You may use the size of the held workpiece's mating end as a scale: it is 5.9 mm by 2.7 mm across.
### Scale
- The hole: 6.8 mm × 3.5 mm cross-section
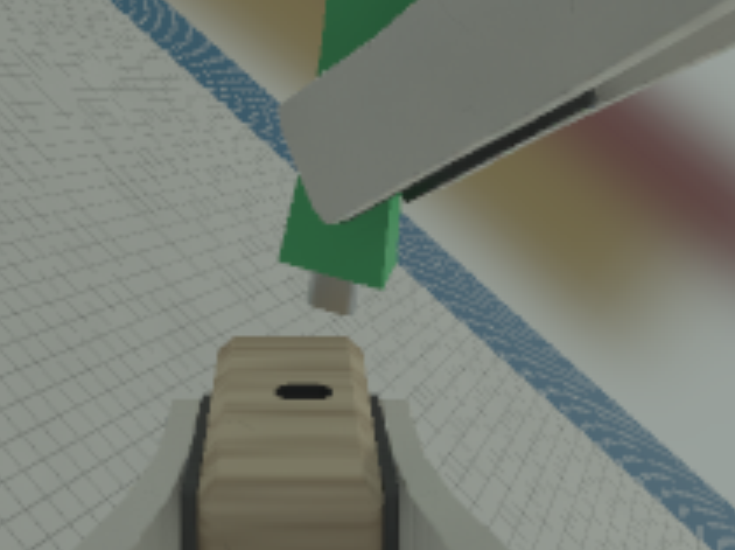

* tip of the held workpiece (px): (330, 306)
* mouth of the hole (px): (303, 391)
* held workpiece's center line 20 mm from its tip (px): (356, 145)
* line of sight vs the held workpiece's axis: 61 degrees
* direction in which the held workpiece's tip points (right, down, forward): [-0.13, 0.96, 0.24]
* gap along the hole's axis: 10.5 mm
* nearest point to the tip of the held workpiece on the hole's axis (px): (303, 306)
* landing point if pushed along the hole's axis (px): (330, 391)
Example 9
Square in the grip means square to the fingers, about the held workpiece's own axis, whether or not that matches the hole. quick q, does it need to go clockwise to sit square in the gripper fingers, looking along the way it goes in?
yes
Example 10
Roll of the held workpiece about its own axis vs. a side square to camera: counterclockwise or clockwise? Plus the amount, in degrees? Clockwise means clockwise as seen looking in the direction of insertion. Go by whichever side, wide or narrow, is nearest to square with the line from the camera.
Can't tell exactly from this view: somewhere between 35 degrees clockwise and 3 degrees clockwise. A closer look or another angle would help.
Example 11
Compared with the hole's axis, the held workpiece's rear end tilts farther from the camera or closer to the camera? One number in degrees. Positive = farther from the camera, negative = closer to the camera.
-5
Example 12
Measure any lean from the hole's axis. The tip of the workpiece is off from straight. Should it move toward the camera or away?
toward
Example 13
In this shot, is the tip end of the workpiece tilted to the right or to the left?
It's tilted to the left.
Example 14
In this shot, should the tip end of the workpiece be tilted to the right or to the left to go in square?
It should be tilted to the right.
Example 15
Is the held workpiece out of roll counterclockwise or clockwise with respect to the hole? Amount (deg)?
Unclear from this view: somewhere between 30 degrees clockwise and 2 degrees counterclockwise. I'd look again from closer, or from another side.
